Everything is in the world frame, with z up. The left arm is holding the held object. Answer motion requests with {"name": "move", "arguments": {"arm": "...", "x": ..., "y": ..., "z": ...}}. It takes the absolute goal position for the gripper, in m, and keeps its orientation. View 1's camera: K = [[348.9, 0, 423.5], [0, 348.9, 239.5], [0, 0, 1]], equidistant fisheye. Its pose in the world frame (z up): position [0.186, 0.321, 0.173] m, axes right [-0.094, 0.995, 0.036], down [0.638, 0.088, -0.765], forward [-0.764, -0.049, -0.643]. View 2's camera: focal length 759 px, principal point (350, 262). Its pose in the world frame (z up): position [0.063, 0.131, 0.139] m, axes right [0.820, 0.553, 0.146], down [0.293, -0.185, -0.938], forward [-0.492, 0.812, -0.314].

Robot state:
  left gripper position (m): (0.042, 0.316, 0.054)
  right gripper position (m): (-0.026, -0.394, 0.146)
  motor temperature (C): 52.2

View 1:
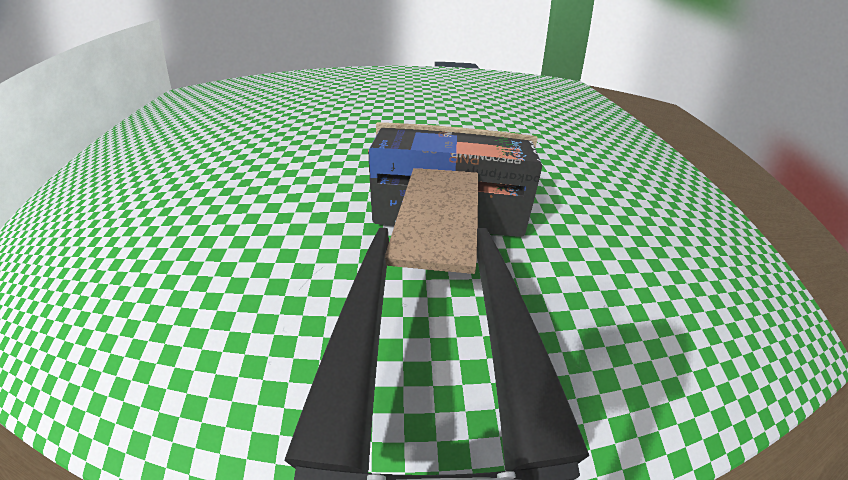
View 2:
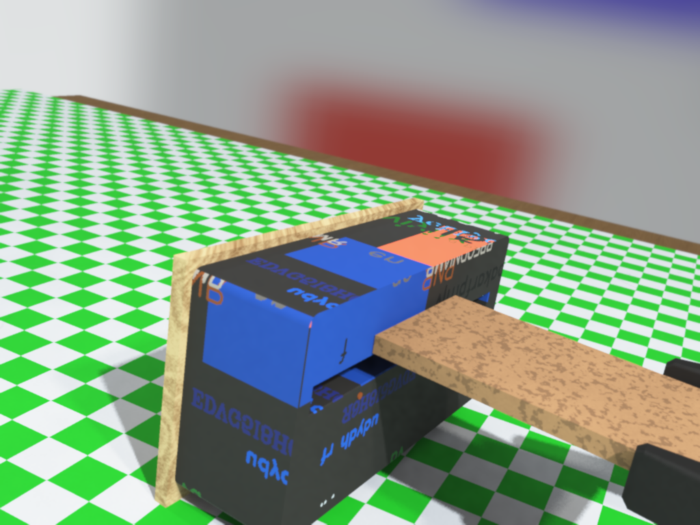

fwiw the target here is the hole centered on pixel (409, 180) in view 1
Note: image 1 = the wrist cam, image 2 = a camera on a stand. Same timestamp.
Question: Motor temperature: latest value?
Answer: 52.2 C

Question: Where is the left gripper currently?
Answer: (0.042, 0.316, 0.054)

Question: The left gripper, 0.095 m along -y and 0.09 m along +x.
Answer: {"name": "move", "arguments": {"arm": "left", "x": 0.132, "y": 0.221, "z": 0.054}}
